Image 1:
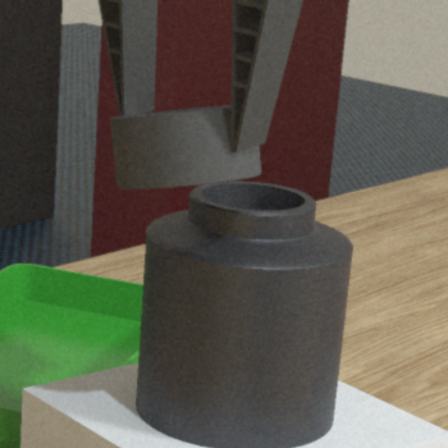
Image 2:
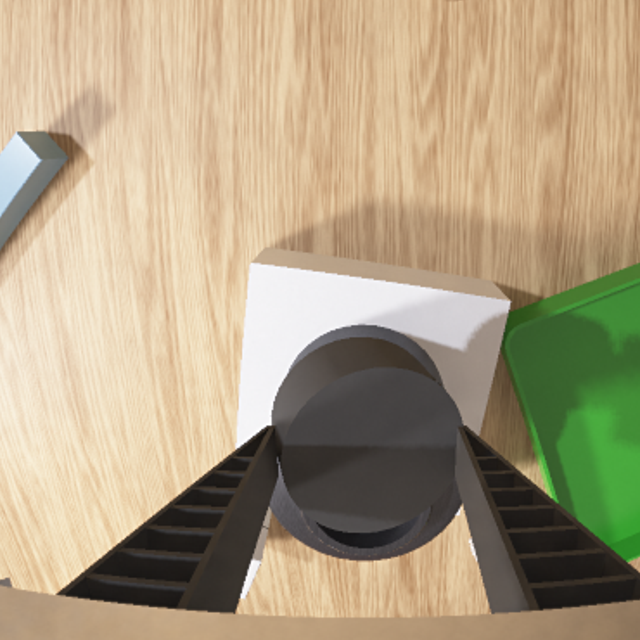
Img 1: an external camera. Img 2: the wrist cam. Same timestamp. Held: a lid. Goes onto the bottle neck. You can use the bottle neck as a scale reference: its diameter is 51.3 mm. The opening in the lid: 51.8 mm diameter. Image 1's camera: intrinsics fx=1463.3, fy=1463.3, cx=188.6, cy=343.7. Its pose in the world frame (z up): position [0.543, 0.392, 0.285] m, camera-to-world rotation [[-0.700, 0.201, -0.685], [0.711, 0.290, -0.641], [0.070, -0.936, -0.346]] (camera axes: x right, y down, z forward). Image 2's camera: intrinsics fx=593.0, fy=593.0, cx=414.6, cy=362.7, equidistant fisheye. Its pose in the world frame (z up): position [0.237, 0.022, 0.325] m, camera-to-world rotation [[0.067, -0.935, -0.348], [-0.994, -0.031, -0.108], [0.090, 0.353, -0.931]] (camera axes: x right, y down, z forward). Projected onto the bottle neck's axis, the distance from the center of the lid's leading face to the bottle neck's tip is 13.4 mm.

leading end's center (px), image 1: (189, 180)
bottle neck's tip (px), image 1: (253, 196)
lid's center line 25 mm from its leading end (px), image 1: (182, 113)
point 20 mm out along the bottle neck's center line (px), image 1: (257, 147)
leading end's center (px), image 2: (354, 416)
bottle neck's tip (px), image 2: (366, 505)
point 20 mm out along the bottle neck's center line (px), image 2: (367, 537)
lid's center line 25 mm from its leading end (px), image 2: (375, 454)
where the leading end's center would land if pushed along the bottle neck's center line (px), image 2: (355, 399)
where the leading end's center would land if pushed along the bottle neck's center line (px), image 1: (186, 214)
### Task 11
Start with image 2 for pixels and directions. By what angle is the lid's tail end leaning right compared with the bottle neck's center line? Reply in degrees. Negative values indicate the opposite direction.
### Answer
14
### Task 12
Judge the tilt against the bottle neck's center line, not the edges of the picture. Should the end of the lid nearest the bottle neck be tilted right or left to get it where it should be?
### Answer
right
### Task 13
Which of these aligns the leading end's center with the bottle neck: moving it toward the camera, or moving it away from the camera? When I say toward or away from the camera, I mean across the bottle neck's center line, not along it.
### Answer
away
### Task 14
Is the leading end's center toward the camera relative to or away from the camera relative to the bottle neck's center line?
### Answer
toward
